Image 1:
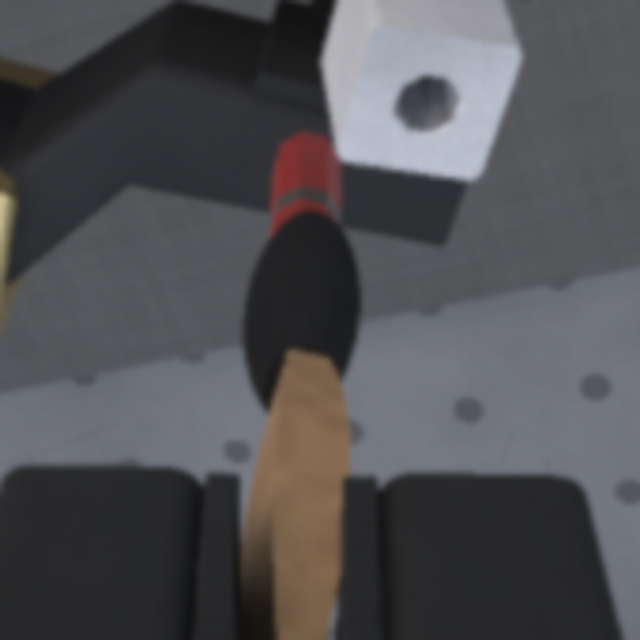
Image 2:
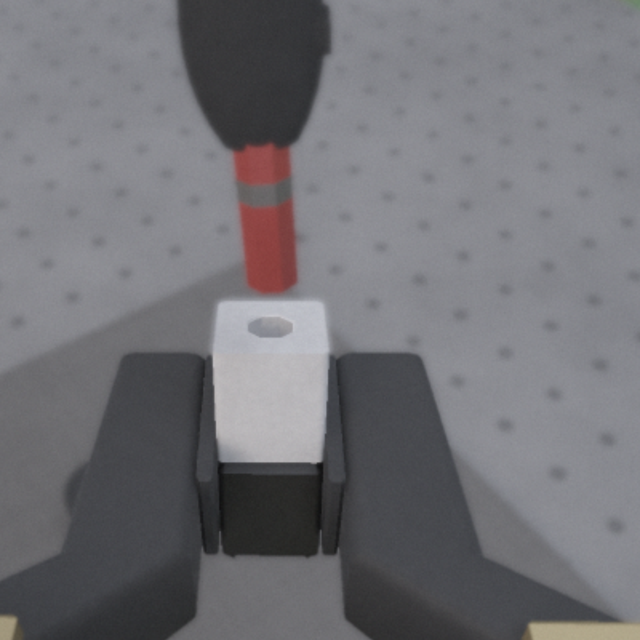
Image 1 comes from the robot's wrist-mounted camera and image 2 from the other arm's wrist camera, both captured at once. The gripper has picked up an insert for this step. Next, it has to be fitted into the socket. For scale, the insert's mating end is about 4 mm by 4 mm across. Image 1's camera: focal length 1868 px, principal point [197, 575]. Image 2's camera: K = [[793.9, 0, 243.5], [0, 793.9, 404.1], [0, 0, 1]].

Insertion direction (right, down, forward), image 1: [-0.04, -0.71, 0.70]
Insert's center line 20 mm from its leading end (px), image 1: [301, 325]
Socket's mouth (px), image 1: [427, 105]
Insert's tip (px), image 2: [273, 280]
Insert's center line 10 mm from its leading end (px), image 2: [262, 160]
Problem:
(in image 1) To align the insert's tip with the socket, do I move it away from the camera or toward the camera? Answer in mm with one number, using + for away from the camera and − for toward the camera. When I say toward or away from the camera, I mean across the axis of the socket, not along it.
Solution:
4
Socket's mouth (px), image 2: [270, 325]
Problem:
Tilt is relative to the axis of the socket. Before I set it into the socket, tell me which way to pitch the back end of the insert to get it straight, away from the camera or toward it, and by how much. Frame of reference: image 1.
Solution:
Away from the camera by 7°
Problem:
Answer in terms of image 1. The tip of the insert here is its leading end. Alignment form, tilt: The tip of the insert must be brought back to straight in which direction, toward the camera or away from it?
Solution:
The tip must be brought back 7° toward the camera.
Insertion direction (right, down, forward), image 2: [0.02, 0.83, 0.56]
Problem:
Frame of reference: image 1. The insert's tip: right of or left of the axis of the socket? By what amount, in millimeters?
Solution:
Left, 9 mm
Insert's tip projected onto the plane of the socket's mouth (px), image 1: [296, 87]
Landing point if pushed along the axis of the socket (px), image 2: [272, 377]
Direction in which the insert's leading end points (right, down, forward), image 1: [0.06, -0.64, 0.77]
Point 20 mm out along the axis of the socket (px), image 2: [271, 107]
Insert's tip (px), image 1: [307, 161]
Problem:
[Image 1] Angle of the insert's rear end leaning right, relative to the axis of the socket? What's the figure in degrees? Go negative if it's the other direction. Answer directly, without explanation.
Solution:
-5
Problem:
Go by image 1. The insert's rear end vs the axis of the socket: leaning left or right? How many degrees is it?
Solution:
Left, 5°
